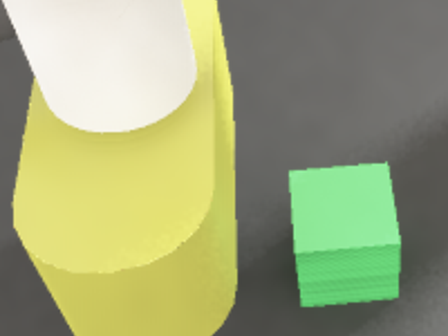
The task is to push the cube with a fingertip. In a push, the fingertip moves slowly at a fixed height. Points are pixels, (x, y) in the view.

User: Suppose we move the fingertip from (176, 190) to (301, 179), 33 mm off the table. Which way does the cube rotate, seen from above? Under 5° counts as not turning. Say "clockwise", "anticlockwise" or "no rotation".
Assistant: clockwise
